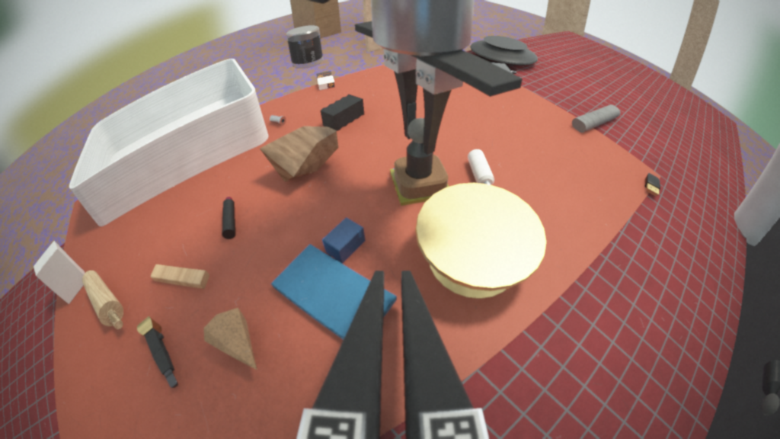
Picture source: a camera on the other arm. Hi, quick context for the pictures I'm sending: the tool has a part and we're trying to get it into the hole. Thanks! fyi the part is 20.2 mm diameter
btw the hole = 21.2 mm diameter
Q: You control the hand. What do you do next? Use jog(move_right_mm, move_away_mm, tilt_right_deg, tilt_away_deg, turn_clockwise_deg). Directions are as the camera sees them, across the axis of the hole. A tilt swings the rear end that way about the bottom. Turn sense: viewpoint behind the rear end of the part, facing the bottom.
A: jog(-0.4, 0.2, 0, 0, 0)
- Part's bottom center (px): (419, 170)
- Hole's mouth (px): (418, 170)
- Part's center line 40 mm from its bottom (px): (420, 127)
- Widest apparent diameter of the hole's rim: 27 px
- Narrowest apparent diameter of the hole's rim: 17 px
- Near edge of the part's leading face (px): (418, 178)
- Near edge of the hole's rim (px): (418, 179)
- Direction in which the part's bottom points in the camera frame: [0.02, 0.66, 0.75]
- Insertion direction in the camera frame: [0.03, 0.66, 0.75]
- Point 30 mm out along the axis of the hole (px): (419, 138)
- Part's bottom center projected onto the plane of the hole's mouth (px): (419, 170)
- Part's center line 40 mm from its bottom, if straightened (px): (420, 126)
